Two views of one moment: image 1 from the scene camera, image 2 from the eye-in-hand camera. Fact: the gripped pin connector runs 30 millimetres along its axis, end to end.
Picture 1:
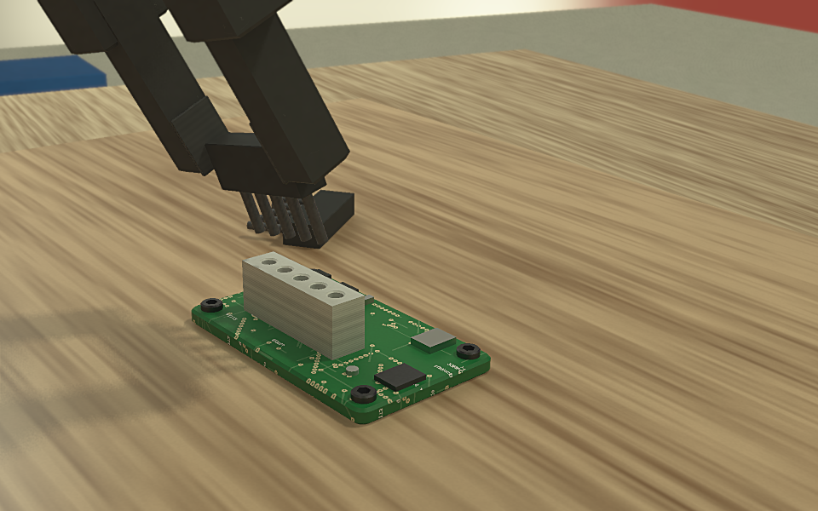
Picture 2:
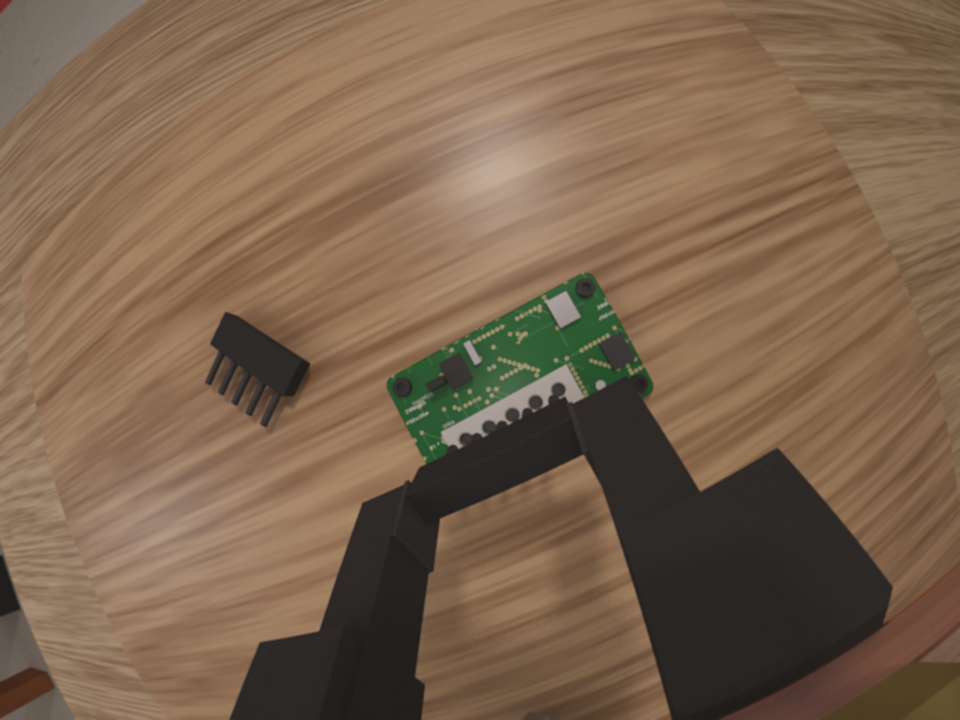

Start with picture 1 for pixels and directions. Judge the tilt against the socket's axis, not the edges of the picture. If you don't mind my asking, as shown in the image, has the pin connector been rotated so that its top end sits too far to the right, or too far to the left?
Its top end sits 18° too far to the left.
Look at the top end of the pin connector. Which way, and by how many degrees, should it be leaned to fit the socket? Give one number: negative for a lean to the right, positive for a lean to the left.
-18°
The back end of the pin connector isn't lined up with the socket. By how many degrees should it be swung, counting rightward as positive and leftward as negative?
+18°
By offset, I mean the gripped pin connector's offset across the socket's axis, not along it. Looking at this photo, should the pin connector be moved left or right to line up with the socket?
It should be moved right.
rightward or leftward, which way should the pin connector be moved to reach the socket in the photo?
rightward
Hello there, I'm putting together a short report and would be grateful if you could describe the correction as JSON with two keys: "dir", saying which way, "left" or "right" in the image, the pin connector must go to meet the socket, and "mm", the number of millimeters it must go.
{"dir": "right", "mm": 2.7}
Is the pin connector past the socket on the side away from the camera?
Yes
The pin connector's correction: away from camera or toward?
Toward the camera.
